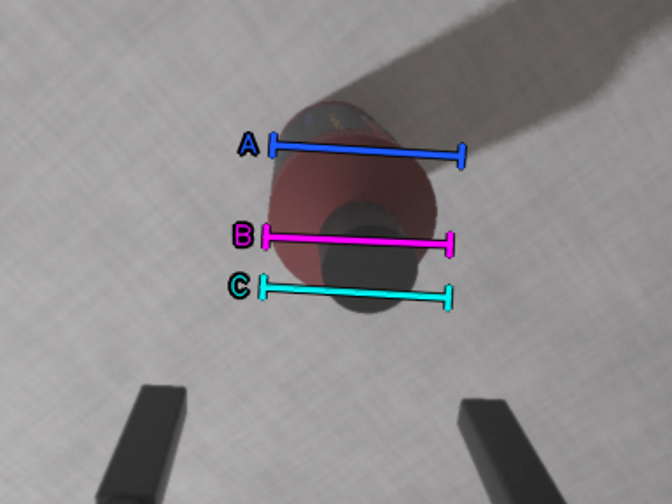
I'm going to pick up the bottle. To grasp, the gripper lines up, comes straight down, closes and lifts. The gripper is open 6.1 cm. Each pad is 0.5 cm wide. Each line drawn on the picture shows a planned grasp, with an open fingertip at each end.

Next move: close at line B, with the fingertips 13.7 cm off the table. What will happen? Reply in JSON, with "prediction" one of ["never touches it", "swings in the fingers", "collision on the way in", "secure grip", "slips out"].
{"prediction": "secure grip"}
